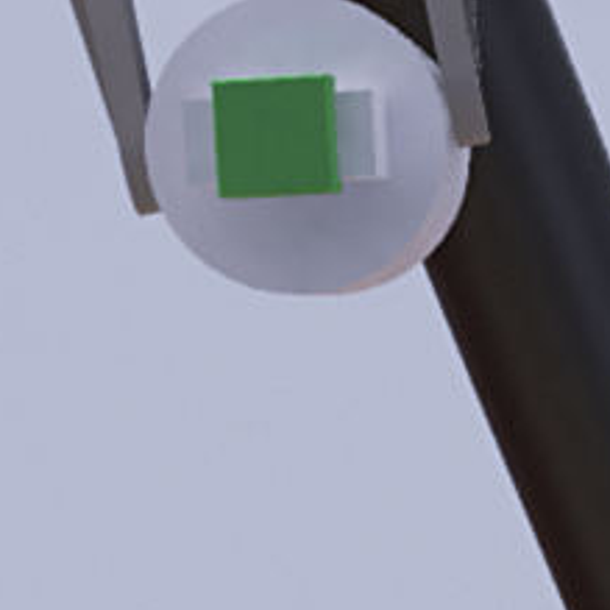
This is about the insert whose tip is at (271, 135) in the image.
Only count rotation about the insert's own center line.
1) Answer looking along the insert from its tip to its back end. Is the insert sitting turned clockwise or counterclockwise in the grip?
Clockwise
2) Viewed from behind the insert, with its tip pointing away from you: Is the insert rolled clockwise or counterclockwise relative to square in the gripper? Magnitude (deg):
Counterclockwise, 9°
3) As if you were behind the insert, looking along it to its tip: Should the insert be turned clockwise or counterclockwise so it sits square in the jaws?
Clockwise
